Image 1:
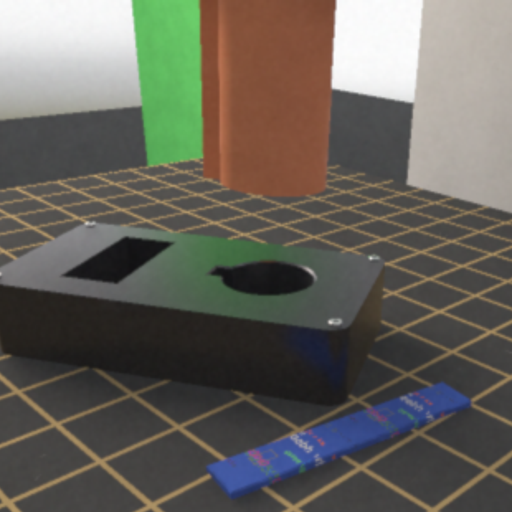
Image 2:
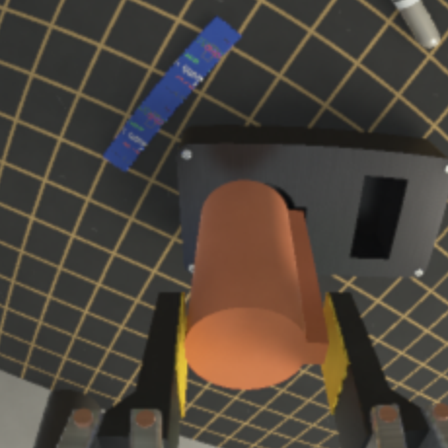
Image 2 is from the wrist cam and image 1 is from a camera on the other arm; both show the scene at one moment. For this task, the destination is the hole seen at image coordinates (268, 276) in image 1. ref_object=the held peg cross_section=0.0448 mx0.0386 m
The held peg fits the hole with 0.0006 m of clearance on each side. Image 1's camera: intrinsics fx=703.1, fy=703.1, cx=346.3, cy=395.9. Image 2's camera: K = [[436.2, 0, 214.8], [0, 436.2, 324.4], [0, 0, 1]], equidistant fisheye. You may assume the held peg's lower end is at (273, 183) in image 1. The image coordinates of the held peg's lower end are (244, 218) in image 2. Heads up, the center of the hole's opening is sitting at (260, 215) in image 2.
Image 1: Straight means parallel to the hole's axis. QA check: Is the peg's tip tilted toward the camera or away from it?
The tip is tilted 2° toward the camera.
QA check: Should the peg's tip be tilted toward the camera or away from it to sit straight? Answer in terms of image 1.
The tip should be tilted 2° away from the camera.
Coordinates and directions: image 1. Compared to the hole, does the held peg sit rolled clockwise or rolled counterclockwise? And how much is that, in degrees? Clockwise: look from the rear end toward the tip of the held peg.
0 degrees
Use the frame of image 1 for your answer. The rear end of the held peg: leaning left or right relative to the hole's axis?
right
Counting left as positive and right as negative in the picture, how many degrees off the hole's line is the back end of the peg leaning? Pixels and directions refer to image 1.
-2°
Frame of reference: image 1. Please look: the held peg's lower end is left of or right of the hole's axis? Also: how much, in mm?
right, 2.6 mm
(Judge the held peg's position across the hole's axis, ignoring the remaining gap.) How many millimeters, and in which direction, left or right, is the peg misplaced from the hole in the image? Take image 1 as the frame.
2.6 mm, right
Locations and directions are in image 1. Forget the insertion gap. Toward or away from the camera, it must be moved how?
Away from the camera
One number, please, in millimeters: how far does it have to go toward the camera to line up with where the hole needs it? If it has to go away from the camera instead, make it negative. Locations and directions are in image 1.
-26.6 mm
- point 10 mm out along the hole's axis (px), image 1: (268, 254)
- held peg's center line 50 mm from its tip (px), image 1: (277, 31)
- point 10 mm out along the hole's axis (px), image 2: (261, 224)
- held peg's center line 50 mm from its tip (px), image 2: (245, 293)
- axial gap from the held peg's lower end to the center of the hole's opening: 46.9 mm
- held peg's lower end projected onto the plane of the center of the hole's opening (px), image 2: (241, 176)
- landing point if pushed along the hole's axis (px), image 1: (275, 301)
